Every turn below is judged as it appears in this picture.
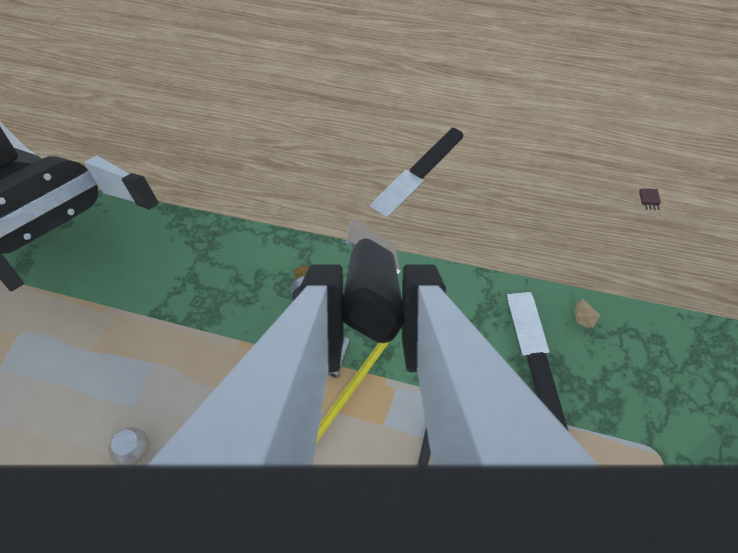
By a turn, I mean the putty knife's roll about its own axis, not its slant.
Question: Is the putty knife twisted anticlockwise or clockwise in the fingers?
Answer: clockwise

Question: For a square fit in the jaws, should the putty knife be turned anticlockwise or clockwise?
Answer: anticlockwise
